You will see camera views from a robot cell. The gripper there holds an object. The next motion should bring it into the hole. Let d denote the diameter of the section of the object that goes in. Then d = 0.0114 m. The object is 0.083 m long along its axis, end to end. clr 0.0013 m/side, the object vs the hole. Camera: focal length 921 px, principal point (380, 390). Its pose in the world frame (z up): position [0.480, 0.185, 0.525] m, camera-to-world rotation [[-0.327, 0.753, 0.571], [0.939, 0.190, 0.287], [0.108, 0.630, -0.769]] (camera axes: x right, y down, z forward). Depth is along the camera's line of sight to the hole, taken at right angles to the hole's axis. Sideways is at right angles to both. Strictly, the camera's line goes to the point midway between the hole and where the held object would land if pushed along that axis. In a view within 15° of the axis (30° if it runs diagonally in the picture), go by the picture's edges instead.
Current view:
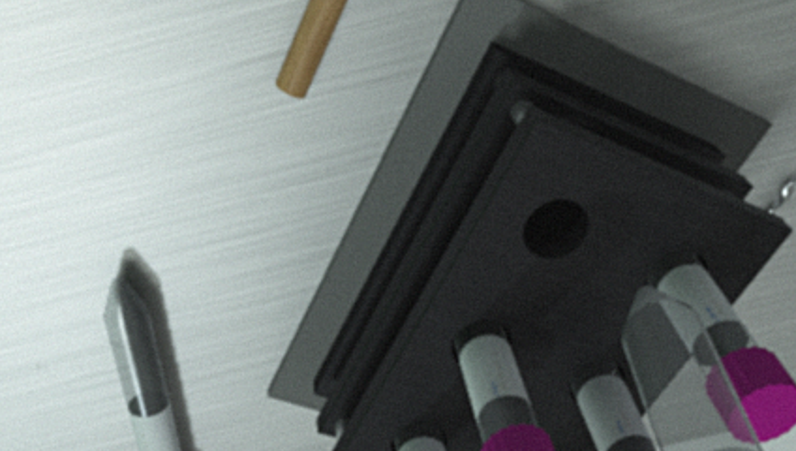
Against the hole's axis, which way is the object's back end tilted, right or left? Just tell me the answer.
left
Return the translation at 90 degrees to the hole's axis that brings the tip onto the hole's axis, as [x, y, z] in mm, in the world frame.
[15.4, 6.1, 0.0]
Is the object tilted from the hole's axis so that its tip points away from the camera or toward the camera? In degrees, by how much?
away, 3 degrees
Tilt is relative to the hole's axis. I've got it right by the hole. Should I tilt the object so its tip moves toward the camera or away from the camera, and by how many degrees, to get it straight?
Tip toward the camera, 3°
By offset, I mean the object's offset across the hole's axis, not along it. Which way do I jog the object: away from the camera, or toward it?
away
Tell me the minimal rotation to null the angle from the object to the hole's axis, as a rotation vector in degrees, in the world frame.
[-6, -2, 0]
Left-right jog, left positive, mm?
8 mm
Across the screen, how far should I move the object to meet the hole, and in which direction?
8 mm to the left
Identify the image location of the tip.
(645, 293)
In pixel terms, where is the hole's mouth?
(555, 229)
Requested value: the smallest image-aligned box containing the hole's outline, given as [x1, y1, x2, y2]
[523, 199, 588, 258]
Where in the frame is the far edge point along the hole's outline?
(569, 253)
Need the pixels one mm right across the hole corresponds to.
5.0
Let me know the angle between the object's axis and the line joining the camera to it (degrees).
36 degrees
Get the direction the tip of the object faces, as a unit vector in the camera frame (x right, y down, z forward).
[0.00, -0.63, 0.78]
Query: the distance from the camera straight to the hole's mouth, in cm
19.7 cm
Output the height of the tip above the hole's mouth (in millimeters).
49 mm
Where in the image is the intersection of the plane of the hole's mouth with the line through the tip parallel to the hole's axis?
(562, 155)
